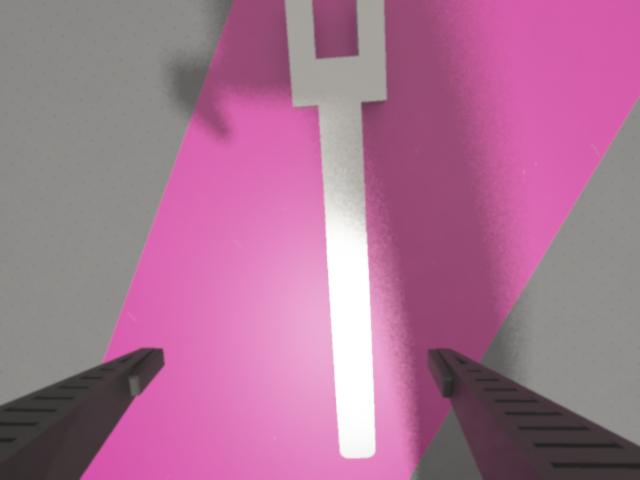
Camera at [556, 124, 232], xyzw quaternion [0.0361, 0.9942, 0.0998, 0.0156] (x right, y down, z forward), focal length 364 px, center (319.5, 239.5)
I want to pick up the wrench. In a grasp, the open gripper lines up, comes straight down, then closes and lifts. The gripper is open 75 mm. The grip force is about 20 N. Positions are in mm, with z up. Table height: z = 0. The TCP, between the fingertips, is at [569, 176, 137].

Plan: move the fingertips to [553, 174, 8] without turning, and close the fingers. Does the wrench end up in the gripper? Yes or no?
Yes
